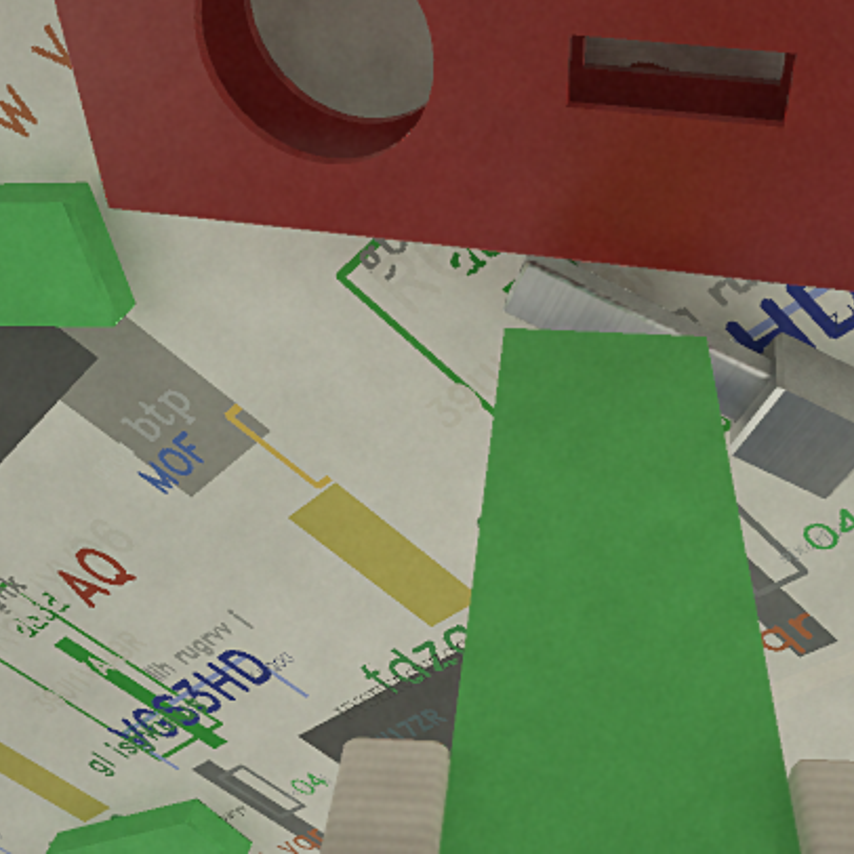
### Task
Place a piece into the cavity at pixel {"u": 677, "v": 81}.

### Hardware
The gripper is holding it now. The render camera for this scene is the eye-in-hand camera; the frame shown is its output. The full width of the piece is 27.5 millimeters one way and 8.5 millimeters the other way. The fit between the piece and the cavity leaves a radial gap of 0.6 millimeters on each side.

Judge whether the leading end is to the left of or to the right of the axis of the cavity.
Left
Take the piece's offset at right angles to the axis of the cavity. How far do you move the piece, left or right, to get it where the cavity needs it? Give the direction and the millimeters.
2.7 mm right
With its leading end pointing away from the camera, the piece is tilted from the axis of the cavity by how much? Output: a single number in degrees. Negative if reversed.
1
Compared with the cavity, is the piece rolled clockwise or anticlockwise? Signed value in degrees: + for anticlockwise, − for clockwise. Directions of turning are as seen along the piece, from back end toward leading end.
0
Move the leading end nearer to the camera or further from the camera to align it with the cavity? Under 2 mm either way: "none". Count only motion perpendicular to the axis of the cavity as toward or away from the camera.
Nearer
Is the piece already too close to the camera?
No
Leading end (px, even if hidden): [603, 353]
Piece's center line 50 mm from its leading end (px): [610, 650]
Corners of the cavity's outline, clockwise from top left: [569, 34], [797, 53], [784, 127], [566, 107]
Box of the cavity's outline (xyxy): [566, 34, 797, 127]
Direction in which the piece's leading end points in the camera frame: [0.03, -0.57, 0.82]
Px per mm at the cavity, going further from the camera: 7.6
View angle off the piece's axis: 35°
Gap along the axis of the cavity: 13.2 mm
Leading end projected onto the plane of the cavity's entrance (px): [613, 303]
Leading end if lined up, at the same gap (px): [671, 120]
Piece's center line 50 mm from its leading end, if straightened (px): [540, 647]
